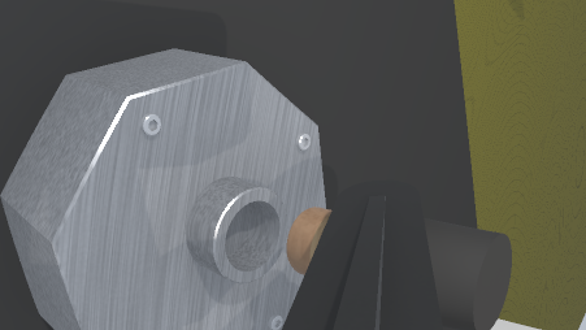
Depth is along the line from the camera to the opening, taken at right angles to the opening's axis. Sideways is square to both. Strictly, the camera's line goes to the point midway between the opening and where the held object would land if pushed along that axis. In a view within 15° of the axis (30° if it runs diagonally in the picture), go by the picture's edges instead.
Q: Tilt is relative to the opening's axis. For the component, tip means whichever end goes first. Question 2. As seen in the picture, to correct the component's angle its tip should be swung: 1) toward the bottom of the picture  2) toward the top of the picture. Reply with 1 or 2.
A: 2
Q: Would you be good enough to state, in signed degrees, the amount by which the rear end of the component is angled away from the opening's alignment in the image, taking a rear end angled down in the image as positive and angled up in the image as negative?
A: -3°
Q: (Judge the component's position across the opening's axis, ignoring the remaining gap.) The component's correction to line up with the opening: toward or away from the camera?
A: Toward
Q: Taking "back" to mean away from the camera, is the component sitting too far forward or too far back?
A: too far back
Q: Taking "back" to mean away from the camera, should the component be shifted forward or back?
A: forward
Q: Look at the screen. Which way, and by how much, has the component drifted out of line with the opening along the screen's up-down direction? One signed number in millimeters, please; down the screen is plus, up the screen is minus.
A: -3.9 mm
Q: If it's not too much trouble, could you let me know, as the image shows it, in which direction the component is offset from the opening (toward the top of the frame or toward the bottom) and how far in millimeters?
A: Toward the top of the frame, 3.9 mm
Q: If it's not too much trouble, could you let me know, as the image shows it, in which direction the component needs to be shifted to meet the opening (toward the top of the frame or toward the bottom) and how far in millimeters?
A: Toward the bottom of the frame, 3.9 mm
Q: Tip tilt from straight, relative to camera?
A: 2° toward the camera.
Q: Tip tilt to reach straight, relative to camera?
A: 2° away from the camera.
